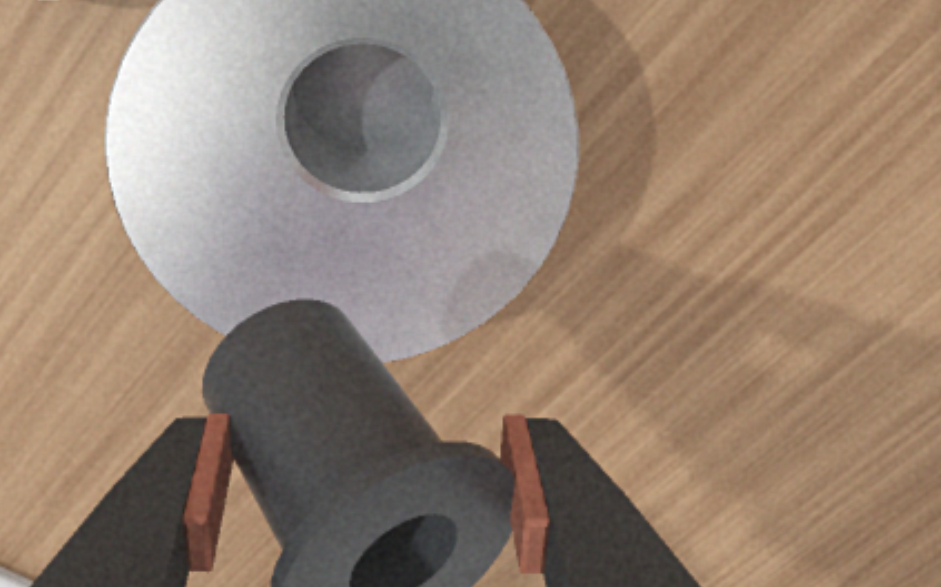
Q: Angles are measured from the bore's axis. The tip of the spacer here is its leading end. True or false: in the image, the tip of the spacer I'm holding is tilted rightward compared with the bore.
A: False
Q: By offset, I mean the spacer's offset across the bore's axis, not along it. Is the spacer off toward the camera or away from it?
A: away
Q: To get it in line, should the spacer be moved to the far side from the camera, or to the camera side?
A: To the camera side, 16.1 mm.
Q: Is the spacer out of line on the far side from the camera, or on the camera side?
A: On the far side from the camera, 16.1 mm.
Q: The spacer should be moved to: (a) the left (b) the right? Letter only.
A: b
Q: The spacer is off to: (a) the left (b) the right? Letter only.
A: a
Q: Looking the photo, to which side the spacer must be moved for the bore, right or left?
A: Right
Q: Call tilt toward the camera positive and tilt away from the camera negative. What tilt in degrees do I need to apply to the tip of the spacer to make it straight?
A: -7.2°
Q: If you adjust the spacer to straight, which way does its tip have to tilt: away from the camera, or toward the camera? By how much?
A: Away from the camera, 7.2 degrees
